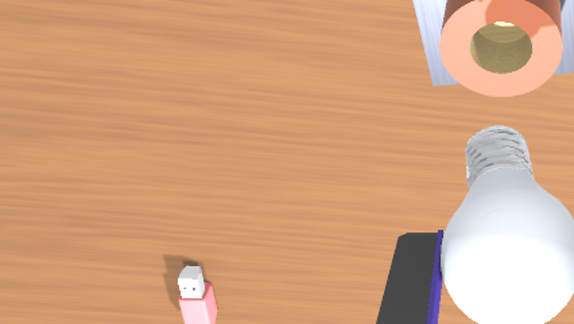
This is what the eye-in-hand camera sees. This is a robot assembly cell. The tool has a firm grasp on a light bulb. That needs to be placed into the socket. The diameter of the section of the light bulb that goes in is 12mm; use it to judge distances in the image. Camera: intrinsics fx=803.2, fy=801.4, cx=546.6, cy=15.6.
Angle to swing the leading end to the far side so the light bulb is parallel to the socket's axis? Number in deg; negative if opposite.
-1

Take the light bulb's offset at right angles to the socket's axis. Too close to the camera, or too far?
Too far.

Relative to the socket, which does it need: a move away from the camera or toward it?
toward

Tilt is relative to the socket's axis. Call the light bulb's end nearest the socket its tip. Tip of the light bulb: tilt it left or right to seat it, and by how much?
Right by 8°

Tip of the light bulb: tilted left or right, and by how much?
Left by 8°

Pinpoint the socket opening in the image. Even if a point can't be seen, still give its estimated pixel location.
(501, 48)

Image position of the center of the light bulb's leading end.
(496, 148)

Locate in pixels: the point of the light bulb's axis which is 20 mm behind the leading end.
(507, 227)

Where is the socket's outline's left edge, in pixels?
(469, 46)

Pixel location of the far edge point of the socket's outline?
(499, 73)

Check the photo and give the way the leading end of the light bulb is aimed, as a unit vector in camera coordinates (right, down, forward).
[-0.15, -0.53, 0.84]

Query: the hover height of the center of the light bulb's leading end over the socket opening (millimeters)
27

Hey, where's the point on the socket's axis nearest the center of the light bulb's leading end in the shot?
(496, 132)

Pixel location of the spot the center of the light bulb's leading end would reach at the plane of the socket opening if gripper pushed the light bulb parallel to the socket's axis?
(501, 63)
